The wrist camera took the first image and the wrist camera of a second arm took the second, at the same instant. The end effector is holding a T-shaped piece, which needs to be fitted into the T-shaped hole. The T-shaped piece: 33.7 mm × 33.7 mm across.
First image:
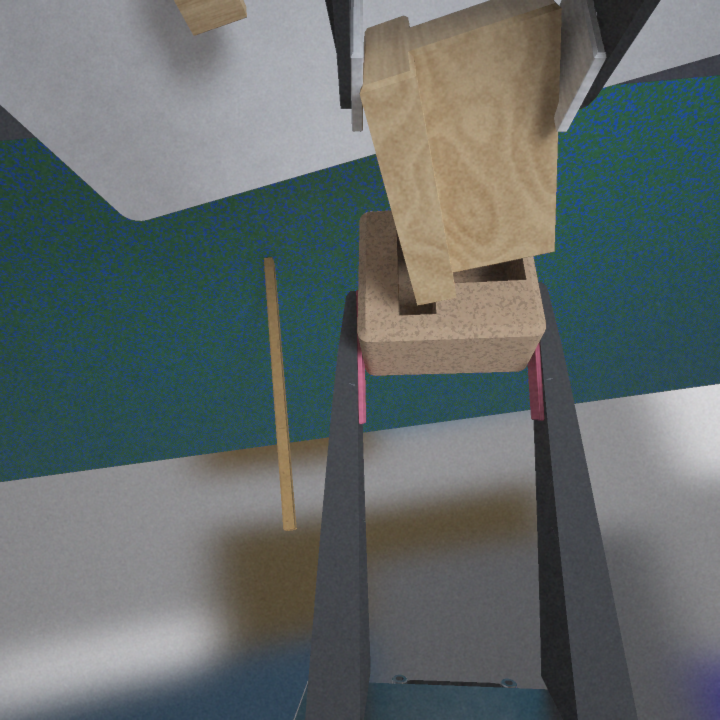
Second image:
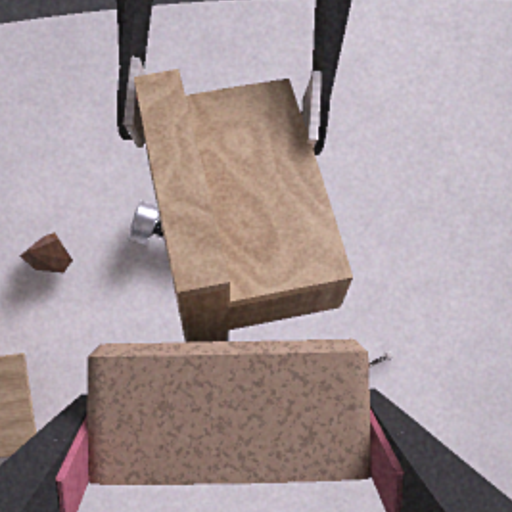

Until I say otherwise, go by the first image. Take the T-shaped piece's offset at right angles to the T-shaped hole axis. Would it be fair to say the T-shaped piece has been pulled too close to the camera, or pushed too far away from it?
pulled

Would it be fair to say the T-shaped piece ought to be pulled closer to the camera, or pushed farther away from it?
pushed

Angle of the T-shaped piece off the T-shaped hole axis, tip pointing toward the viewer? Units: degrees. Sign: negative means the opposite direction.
+11

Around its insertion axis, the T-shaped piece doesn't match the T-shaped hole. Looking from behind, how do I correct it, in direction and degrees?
Clockwise by 2°

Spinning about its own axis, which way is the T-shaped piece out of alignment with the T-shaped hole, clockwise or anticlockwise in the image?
It's out anticlockwise.

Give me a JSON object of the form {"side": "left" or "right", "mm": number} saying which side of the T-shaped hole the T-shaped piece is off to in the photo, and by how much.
{"side": "right", "mm": 4.7}

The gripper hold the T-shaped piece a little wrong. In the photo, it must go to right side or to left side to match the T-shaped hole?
Left side

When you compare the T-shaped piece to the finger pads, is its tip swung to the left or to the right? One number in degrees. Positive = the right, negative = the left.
+17
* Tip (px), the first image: (478, 250)
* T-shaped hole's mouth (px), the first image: (459, 260)
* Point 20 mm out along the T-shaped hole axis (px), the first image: (466, 207)
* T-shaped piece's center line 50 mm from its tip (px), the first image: (451, 29)
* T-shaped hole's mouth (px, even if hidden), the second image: (246, 348)
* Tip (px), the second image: (267, 311)
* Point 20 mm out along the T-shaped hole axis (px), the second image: (244, 250)
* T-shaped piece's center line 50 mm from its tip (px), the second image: (215, 110)
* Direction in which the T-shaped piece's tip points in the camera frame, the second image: [0.20, 0.92, -0.34]
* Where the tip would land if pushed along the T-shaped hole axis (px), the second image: (268, 347)
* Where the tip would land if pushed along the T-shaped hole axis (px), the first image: (475, 267)

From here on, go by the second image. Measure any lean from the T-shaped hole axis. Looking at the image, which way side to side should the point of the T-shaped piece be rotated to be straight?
Left

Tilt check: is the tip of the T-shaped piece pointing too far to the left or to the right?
right

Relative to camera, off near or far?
Near

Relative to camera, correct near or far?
Far

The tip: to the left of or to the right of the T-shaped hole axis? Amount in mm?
Right, 4.3 mm

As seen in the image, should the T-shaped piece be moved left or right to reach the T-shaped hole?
Left
